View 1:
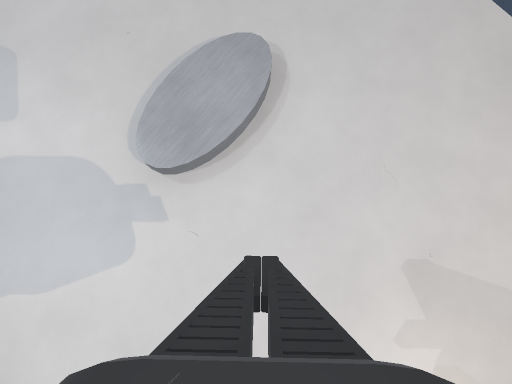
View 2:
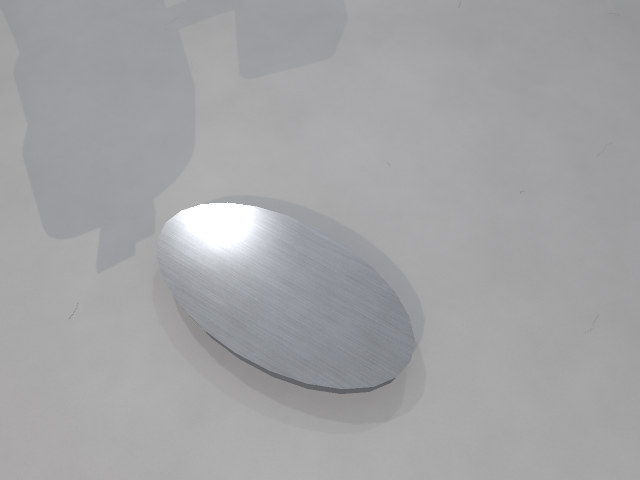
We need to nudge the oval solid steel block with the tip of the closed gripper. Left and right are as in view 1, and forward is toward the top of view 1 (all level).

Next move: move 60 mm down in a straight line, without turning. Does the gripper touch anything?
No.
